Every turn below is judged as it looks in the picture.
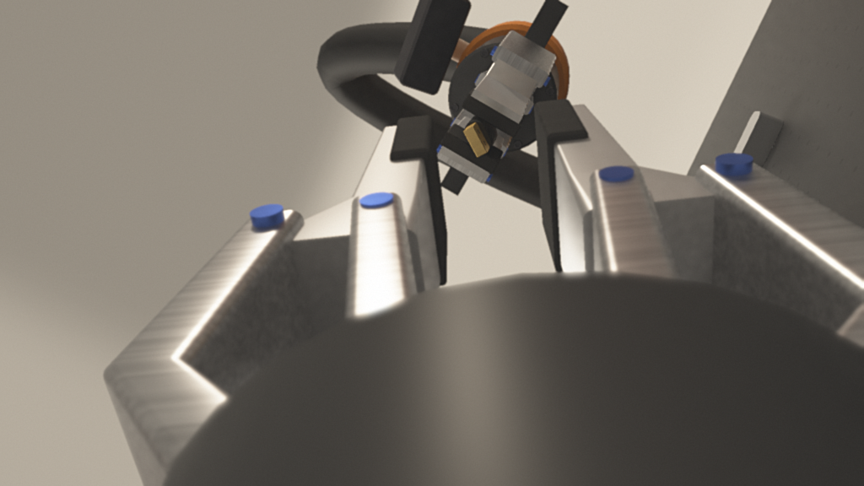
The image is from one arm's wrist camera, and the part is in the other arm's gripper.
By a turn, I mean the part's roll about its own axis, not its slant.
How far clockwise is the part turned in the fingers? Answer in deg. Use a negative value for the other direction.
32

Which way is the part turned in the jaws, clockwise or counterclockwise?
Clockwise
